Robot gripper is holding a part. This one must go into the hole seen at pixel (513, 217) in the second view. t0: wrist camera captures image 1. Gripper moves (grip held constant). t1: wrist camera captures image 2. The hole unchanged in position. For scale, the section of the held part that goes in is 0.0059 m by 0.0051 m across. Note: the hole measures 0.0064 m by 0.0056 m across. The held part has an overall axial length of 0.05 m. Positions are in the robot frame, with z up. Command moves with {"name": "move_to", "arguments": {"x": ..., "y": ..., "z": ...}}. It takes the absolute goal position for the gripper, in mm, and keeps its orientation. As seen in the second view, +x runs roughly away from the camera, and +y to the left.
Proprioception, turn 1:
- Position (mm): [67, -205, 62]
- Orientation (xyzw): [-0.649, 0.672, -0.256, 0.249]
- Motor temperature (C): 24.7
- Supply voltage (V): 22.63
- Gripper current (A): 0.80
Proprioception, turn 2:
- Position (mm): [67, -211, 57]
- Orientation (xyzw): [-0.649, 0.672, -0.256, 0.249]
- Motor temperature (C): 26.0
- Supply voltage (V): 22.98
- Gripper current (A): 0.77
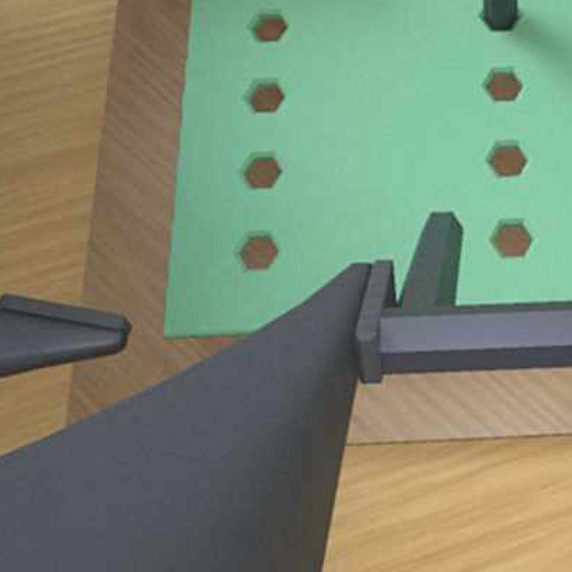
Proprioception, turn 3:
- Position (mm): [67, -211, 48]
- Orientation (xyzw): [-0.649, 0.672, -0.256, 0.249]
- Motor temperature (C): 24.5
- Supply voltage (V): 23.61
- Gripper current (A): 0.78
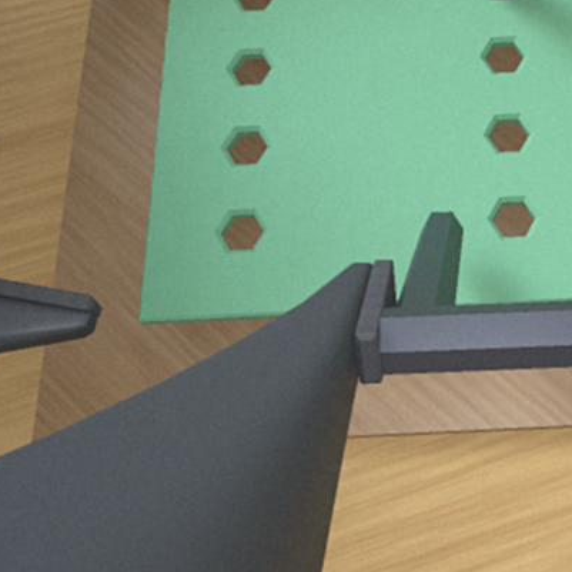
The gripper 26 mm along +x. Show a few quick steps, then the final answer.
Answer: Now at [67, -211, 48]
Move by [26, 0, 0]
x: 67 + 26 = 93
y: -211 + 0 = -211
z: 48 + 0 = 48
Answer: {"name": "move_to", "arguments": {"x": 93, "y": -211, "z": 48}}
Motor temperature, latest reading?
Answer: 24.5 C
